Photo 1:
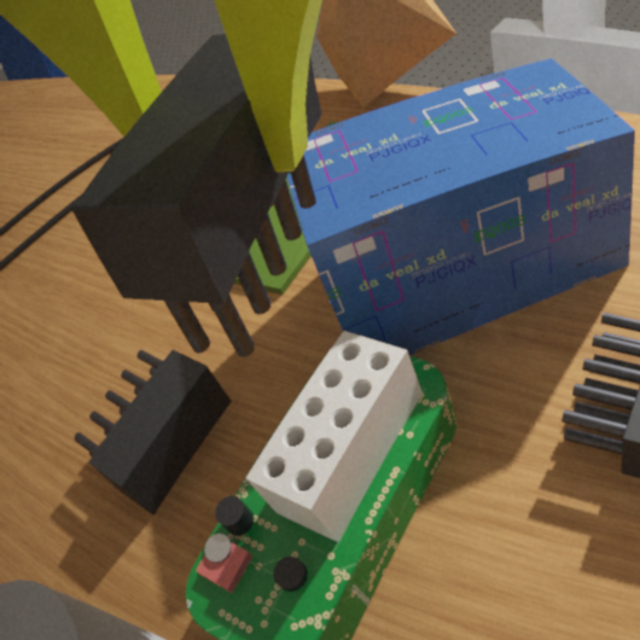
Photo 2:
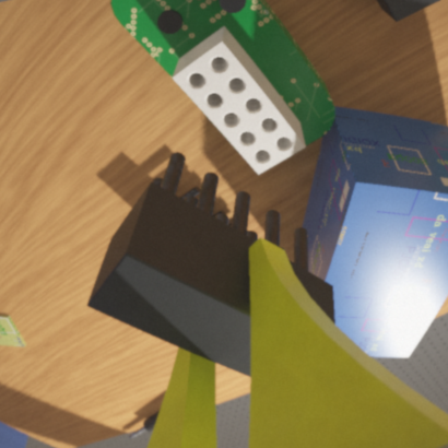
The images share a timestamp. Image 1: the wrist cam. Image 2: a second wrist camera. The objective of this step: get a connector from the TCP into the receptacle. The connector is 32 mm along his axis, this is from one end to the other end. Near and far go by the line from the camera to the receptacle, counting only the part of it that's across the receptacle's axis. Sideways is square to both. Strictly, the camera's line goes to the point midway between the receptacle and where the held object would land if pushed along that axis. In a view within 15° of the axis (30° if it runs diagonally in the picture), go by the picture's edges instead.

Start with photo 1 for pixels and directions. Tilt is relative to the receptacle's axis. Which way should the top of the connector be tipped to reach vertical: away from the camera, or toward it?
away
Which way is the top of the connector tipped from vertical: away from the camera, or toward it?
toward
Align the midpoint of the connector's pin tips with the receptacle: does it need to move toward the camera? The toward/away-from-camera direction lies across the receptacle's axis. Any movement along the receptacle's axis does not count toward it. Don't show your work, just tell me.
no
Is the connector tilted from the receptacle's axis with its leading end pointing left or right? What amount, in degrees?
left, 2°
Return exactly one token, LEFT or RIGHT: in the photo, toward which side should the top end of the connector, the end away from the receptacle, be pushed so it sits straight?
LEFT
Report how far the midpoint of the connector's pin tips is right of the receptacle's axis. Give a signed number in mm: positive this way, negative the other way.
+1.0
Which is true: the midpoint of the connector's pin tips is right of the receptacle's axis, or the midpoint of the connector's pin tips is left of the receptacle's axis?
right
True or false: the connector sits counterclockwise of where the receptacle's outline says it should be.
True.
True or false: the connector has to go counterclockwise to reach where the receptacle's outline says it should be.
False.
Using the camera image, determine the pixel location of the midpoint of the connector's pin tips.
[256, 268]
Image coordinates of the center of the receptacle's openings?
[327, 412]
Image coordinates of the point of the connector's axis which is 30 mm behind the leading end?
[200, 115]
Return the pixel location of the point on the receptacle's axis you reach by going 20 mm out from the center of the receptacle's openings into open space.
[294, 354]
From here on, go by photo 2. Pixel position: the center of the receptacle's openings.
[242, 112]
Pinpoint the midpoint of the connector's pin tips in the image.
[232, 208]
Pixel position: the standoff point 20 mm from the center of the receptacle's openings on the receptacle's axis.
[241, 147]
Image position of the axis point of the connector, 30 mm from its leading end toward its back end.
[215, 323]
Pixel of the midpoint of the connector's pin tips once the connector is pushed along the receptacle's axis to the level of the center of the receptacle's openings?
[235, 116]
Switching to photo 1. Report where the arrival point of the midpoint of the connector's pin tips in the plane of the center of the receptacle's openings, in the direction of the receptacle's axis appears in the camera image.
[334, 416]
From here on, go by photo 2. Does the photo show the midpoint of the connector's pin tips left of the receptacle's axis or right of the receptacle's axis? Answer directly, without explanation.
left
